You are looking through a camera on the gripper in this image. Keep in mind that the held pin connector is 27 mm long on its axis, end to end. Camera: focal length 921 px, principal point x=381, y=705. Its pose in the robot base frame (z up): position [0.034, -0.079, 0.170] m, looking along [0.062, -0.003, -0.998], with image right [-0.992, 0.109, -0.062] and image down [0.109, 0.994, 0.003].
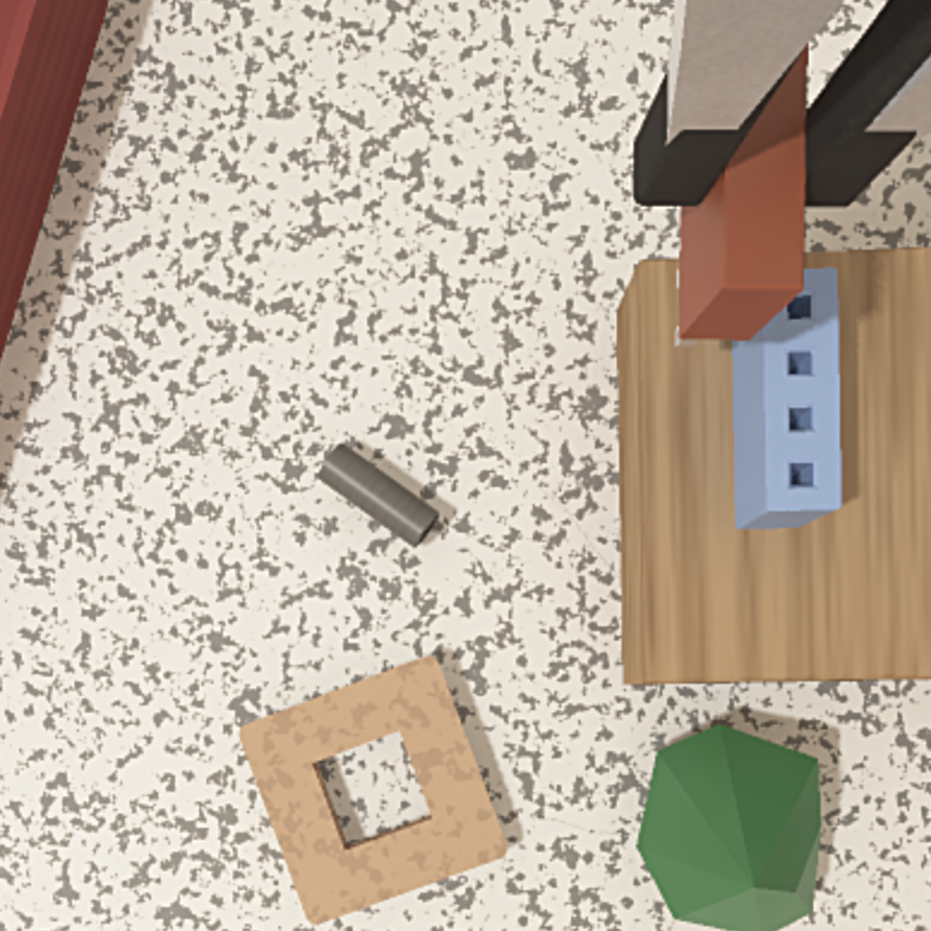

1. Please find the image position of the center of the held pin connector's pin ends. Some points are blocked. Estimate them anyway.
x=685, y=250
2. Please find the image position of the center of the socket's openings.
x=801, y=389
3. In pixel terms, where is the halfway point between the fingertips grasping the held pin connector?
x=741, y=173
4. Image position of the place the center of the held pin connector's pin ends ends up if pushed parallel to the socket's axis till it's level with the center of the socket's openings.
x=676, y=268
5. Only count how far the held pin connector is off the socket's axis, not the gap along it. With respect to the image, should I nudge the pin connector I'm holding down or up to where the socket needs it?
down
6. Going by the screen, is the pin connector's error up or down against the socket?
The error is up on the screen.
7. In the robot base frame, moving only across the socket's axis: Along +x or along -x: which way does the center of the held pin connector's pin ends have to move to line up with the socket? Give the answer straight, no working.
-x
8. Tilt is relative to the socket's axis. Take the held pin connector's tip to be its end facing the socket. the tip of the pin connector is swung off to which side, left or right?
left
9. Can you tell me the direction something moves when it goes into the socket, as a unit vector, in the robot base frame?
[0.00, 0.00, -1.00]
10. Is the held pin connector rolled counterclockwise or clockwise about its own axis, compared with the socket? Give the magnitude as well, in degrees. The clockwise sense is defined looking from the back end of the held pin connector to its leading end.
clockwise, 1°
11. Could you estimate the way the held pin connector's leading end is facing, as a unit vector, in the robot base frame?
[0.06, -0.02, -1.00]
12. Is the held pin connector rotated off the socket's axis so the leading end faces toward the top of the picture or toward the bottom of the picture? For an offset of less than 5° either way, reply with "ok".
ok
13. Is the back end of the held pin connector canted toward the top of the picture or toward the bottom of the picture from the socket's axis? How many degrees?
down, 1°
